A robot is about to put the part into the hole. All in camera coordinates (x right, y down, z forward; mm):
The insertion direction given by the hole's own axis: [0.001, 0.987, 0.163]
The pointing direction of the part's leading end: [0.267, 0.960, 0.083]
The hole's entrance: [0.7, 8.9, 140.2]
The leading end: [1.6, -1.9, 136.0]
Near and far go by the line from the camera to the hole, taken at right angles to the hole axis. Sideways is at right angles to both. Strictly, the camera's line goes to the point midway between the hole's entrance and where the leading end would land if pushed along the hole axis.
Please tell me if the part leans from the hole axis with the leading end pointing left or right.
Right
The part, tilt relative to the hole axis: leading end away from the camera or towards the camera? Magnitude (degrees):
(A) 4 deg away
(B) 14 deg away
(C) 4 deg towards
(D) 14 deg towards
C
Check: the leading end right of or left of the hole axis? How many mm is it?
Right, 0.9 mm
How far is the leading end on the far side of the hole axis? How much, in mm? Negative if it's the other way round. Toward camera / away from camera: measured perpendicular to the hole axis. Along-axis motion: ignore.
-2.4
